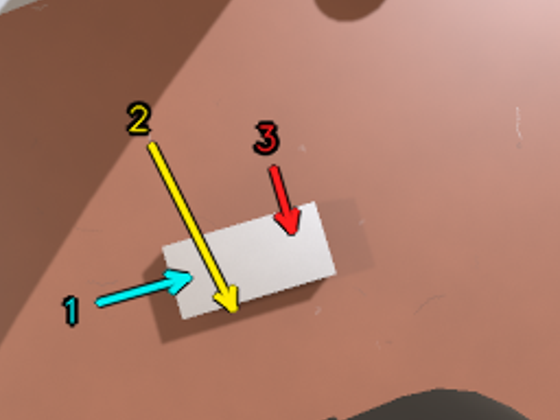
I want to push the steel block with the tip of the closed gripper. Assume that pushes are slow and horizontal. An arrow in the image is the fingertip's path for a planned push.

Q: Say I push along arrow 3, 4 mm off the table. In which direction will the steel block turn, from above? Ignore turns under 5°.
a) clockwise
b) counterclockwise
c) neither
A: a
